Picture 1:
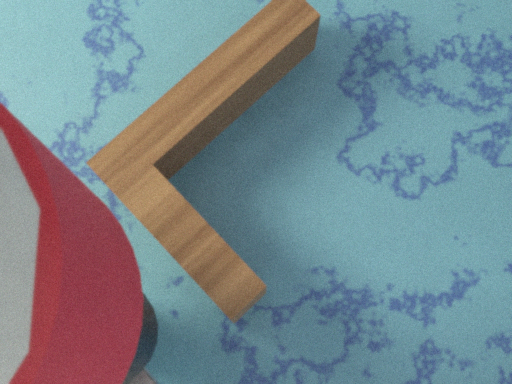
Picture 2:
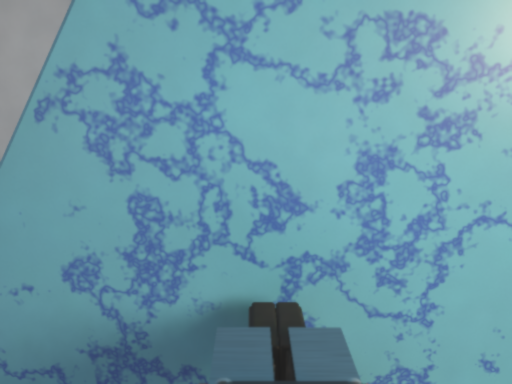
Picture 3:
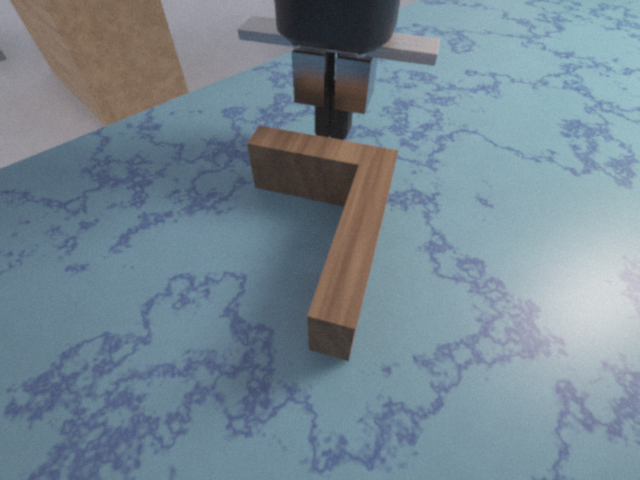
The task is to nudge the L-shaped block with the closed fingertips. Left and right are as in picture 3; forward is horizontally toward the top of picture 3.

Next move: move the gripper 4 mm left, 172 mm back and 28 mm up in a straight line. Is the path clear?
No
